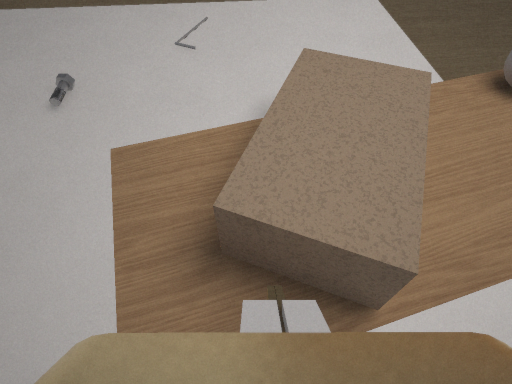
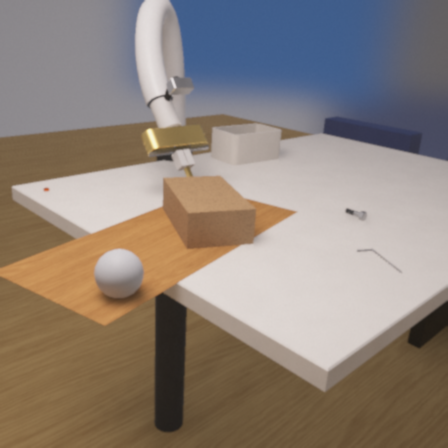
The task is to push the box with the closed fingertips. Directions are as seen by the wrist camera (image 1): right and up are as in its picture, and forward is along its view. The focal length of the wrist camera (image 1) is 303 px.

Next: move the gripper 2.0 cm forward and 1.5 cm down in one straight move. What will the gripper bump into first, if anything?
Nothing

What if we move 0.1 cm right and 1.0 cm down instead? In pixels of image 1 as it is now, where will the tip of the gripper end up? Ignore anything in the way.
(277, 314)

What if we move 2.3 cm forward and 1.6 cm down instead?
(271, 307)

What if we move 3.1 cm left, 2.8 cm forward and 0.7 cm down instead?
(219, 290)
